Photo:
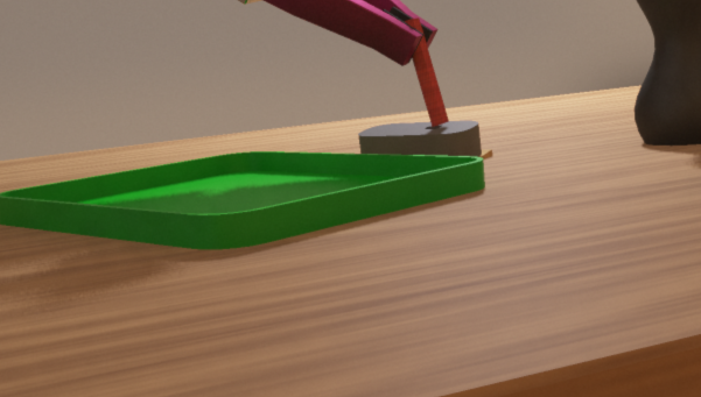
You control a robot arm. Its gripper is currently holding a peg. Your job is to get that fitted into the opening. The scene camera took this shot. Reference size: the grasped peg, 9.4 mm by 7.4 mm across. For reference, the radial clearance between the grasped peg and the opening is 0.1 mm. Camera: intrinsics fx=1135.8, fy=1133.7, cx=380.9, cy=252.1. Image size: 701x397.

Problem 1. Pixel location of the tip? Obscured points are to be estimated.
(441, 123)
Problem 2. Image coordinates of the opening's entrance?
(434, 127)
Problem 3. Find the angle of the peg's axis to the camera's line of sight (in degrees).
87.8 degrees
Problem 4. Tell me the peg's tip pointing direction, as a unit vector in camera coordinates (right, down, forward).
[0.29, 0.95, 0.13]
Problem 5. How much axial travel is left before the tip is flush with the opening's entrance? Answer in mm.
2.1 mm
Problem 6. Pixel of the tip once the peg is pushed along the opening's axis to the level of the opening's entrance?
(441, 128)
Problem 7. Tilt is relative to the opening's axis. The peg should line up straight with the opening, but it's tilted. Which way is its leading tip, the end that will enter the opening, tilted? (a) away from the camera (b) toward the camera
b
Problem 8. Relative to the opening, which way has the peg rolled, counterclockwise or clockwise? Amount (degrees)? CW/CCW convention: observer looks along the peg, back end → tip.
Unclear from this view: somewhere between 4.0 degrees clockwise and 25.0 degrees counterclockwise. A closer look or another angle would help.
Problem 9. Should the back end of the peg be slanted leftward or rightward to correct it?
It should be slanted rightward.
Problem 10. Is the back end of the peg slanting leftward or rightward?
It slants leftward.
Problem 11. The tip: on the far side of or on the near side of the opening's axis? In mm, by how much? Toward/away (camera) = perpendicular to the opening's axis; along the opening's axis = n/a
Can't tell exactly from this view: somewhere between 12.0 mm to the near side and 1.0 mm to the far side. A closer look or another angle would help.
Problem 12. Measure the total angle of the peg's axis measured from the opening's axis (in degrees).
12.7 degrees
